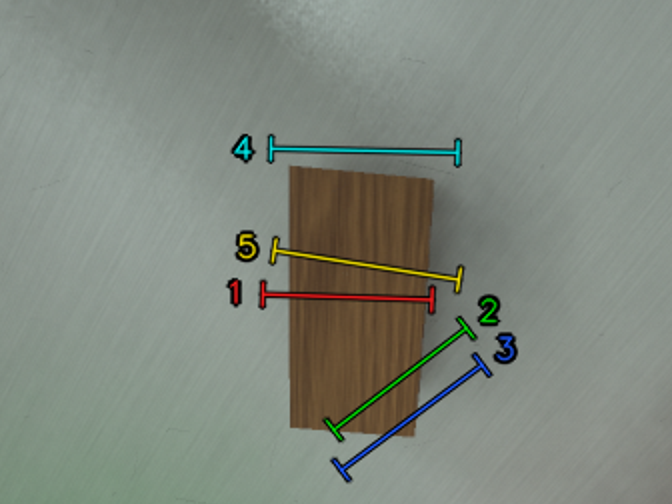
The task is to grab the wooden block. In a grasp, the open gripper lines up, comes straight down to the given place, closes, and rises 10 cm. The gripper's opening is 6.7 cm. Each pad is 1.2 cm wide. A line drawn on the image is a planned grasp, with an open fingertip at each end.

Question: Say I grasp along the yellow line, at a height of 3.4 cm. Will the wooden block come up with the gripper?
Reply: Yes
